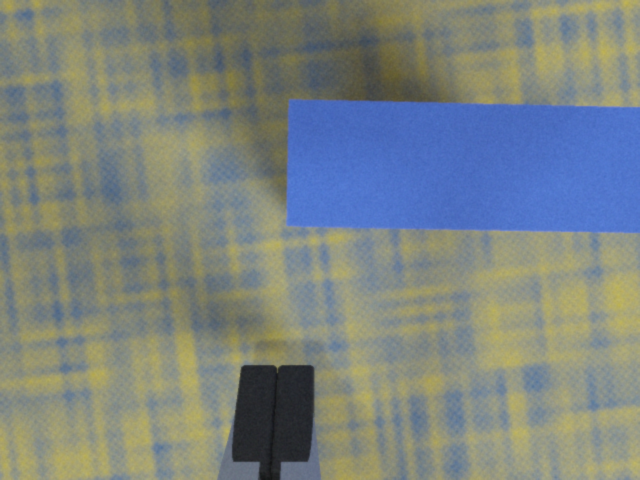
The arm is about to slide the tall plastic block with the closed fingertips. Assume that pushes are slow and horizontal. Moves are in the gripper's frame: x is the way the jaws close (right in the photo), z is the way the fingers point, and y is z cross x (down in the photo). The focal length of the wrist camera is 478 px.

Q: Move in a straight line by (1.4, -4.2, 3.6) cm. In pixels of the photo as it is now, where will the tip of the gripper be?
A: (333, 161)

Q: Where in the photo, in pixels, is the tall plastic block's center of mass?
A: (430, 185)

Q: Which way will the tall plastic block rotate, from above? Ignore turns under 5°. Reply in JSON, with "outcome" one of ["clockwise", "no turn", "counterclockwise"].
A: {"outcome": "clockwise"}
